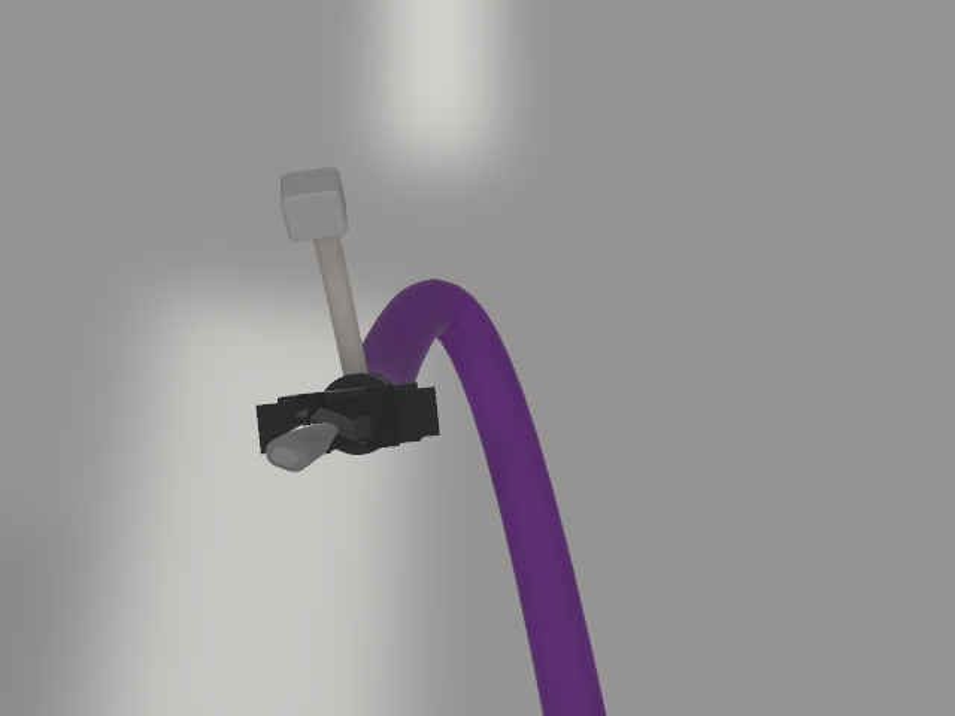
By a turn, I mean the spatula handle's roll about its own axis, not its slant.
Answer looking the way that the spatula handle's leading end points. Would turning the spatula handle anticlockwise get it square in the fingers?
no

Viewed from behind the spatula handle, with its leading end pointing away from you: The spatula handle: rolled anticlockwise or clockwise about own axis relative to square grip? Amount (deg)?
26 degrees anticlockwise
